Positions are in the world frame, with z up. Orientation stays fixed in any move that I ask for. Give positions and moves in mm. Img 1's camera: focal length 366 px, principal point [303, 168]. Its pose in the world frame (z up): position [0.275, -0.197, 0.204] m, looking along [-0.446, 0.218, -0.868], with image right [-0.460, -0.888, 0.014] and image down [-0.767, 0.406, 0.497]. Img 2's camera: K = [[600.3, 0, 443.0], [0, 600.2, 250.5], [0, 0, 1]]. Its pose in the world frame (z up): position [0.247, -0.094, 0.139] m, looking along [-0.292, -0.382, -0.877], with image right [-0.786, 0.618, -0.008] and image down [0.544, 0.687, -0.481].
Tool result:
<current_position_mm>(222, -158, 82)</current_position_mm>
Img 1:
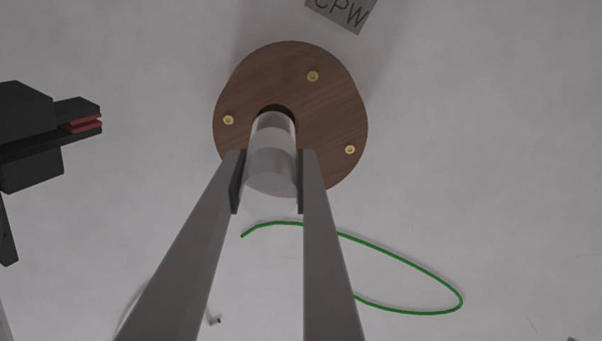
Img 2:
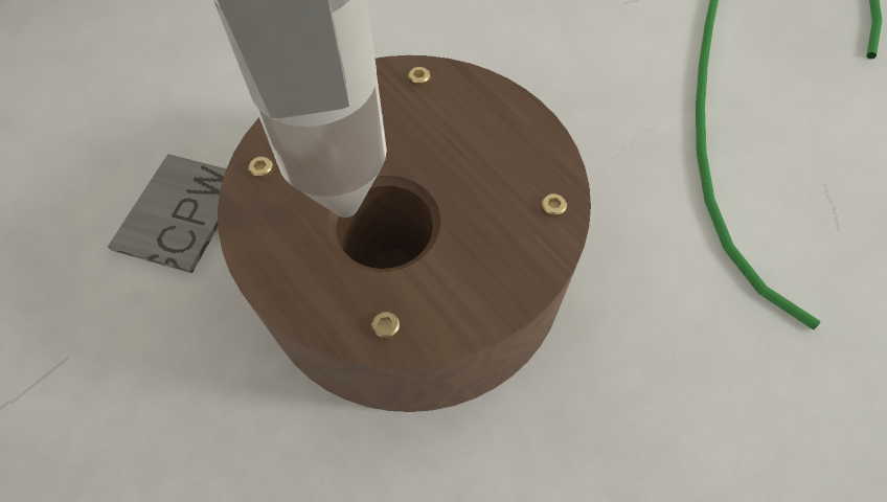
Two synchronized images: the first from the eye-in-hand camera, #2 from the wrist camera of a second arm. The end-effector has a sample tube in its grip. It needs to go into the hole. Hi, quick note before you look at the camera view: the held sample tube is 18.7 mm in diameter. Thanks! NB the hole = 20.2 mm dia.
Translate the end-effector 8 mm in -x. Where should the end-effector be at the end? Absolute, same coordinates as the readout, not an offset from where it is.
(214, -158, 82)
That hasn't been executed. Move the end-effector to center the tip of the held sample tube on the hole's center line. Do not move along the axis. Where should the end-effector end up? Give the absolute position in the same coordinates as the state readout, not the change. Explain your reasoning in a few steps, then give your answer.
Now at (222, -158, 82)
Move by (-6, 3, 0)
x: 222 - 6 = 216
y: -158 + 3 = -155
z: 82 + 0 = 82
Final answer: (216, -155, 82)
